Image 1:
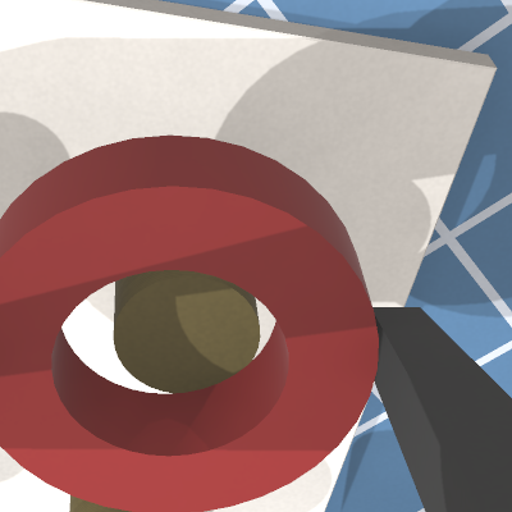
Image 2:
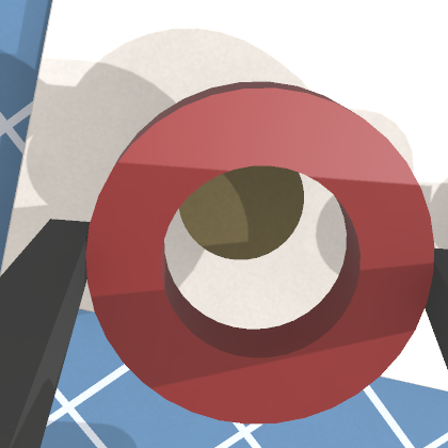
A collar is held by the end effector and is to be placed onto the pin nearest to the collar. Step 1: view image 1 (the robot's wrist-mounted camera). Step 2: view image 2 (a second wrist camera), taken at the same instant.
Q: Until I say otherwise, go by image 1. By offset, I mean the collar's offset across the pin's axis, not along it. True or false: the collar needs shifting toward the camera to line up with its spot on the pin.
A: False
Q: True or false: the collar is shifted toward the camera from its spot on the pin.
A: True
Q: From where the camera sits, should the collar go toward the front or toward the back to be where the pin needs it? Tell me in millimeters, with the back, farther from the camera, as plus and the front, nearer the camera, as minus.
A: +6.2 mm
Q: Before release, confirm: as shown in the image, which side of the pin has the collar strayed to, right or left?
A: Left
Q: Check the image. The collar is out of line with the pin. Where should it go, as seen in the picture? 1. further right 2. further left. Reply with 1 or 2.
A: 1
